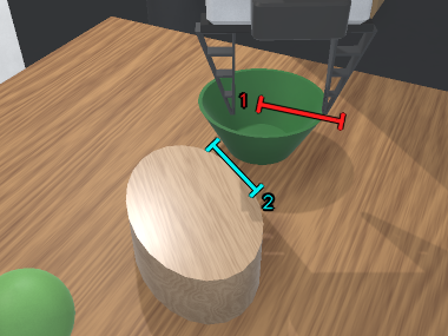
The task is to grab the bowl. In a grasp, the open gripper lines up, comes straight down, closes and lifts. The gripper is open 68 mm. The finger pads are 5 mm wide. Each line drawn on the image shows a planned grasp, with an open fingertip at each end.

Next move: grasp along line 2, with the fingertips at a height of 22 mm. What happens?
A finger hits the bowl on the way in.
